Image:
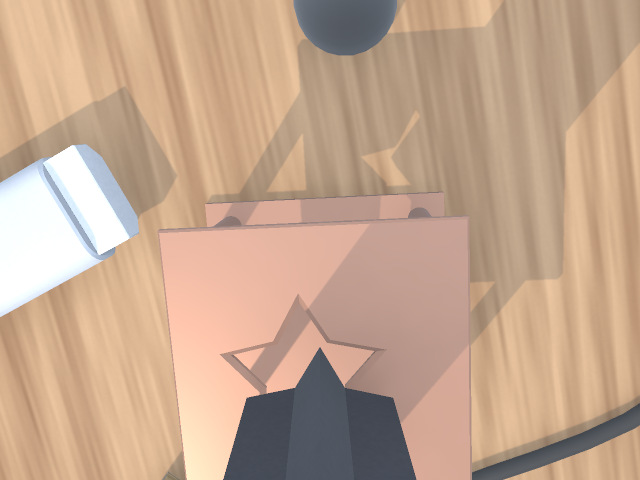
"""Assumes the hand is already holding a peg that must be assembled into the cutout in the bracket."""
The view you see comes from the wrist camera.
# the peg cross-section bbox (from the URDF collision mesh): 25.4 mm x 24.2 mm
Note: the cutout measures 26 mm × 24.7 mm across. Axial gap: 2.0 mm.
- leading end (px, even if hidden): [319, 416]
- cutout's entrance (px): [303, 377]
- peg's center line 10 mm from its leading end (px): [319, 445]
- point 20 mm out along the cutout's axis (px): [290, 437]
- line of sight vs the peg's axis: 26 degrees
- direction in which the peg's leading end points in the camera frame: [0.00, -0.15, 0.99]
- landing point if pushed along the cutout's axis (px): [320, 411]
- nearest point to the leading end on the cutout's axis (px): [302, 382]
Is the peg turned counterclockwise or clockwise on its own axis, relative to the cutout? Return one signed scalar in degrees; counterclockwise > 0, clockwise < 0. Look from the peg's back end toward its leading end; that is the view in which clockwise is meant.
-3
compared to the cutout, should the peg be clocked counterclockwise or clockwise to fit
counterclockwise
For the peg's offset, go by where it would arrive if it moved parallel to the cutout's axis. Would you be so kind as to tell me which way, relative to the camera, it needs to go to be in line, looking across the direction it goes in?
Toward the camera
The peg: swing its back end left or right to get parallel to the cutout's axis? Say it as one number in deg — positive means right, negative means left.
-4
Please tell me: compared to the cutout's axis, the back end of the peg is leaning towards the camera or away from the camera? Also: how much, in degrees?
3 degrees towards
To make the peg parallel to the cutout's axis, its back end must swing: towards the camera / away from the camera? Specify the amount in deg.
3 degrees away
